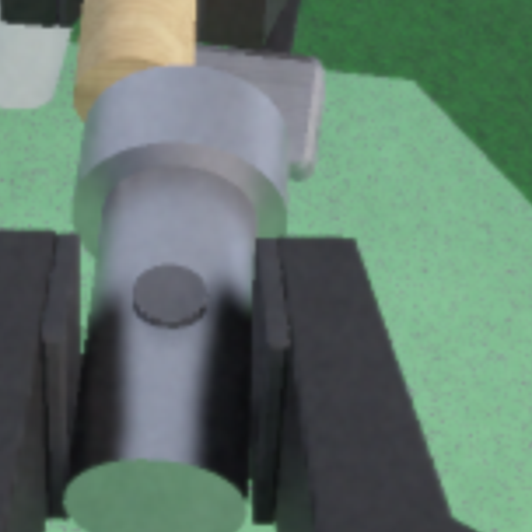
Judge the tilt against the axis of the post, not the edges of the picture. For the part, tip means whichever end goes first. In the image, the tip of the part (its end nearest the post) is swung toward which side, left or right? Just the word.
right

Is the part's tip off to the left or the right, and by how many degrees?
The right, 2°

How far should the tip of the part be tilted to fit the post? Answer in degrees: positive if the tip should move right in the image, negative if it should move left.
-2°

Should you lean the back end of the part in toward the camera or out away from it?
away

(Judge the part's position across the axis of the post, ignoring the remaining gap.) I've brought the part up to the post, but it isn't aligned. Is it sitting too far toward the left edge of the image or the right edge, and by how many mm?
The right edge, 6 mm

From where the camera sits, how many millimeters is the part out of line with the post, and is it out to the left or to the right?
6 mm, to the right
